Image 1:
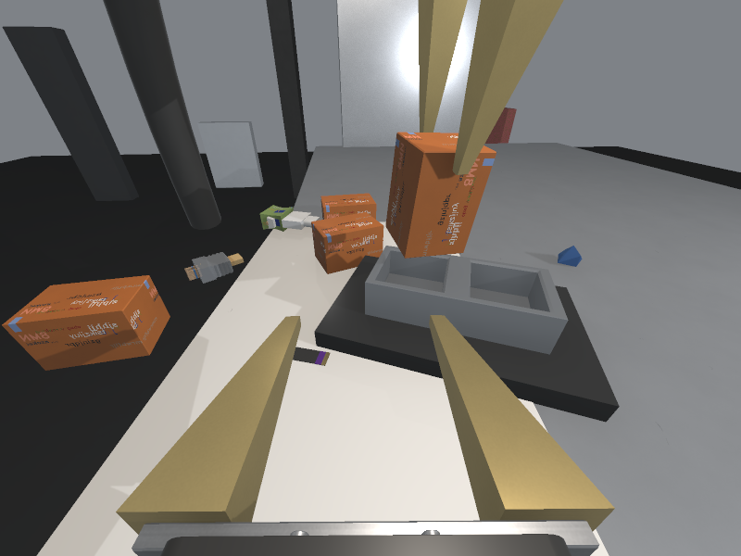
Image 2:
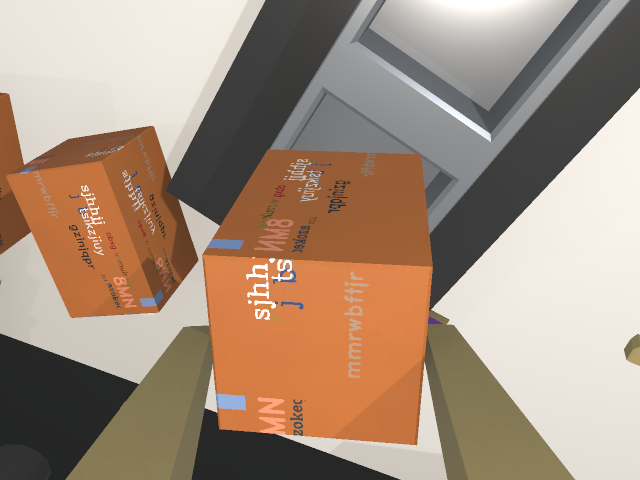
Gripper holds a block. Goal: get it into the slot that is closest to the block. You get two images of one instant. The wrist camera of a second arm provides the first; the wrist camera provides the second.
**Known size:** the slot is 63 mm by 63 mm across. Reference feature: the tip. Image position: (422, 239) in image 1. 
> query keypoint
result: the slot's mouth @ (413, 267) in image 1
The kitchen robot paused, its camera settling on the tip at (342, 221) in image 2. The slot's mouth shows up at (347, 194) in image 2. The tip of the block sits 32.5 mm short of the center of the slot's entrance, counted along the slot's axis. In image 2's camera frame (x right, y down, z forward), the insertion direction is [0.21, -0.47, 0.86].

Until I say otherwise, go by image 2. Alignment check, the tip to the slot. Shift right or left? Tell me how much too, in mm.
Left, 2.2 mm

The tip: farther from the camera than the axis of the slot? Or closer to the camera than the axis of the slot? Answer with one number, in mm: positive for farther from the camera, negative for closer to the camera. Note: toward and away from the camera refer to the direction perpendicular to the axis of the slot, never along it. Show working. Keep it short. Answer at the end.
Image 2: tip at (342, 221), slot at (347, 194)
Image 1: tip at (422, 239), slot at (413, 267)
Let g be the gap along the axis, d the offset away from image 2's camera, and s the offset to the right in image 2
s ≈ 2.2 mm
In image 2 it looks 9.8 mm out along the axis: 0.44 g + 0.9 d - 0.01 s = 9.8
In image 1 it looks 26.8 mm out along the axis: 0.85 g - 0.05 d - 0.52 s = 26.8
Solving: g = 32.6 mm, d = -5.0 mm
=> -5.0

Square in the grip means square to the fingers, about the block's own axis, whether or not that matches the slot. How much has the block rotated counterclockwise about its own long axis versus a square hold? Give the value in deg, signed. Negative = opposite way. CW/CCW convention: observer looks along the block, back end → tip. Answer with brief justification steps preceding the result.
Across its tip, its midline runs from (273, 217) to (414, 224)
Square in the fingers, that would run from (273, 218) to (414, 223)
So it's rolled about 0°
=> 0

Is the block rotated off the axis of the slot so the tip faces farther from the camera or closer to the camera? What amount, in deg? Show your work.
Tip at (342, 221)
50 mm back along its center line: (329, 287)
If it were straight, that would be at (314, 291)
The difference has a component of 9.6 px closer to the camera
At about 2.66 px/mm, that's 9.6 / 2.66 = 3.6 mm
Its back end leans asin(3.6 / 50) = 4° that way, so its tip points farther from the camera
=> Farther, 4°

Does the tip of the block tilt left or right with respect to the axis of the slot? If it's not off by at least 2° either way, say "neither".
Left

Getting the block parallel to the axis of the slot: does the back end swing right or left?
Left

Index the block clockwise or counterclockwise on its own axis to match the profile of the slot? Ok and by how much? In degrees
Clockwise, 32°

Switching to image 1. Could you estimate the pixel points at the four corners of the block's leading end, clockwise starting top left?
(386, 227), (436, 224), (461, 253), (405, 258)

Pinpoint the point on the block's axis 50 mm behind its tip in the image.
(433, 187)

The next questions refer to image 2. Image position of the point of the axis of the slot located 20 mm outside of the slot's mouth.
(339, 215)

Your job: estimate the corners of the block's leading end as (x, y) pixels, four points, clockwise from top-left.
(270, 150), (418, 155), (409, 286), (275, 278)

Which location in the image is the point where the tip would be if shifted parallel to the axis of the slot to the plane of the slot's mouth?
(356, 187)

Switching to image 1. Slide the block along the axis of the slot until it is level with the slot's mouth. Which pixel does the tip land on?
(418, 268)
